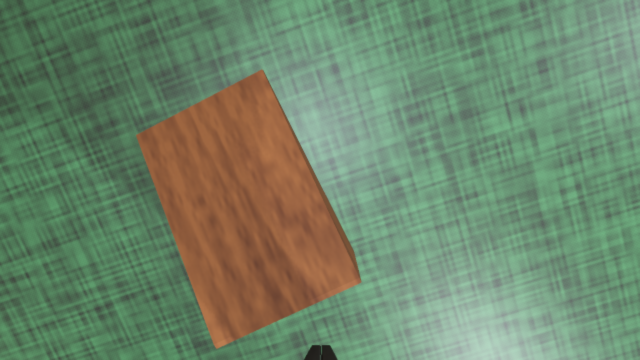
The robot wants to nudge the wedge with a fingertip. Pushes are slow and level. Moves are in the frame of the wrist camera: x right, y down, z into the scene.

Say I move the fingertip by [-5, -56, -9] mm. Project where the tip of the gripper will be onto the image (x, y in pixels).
[307, 220]

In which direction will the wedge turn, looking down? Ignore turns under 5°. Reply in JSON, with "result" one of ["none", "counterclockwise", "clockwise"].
{"result": "counterclockwise"}
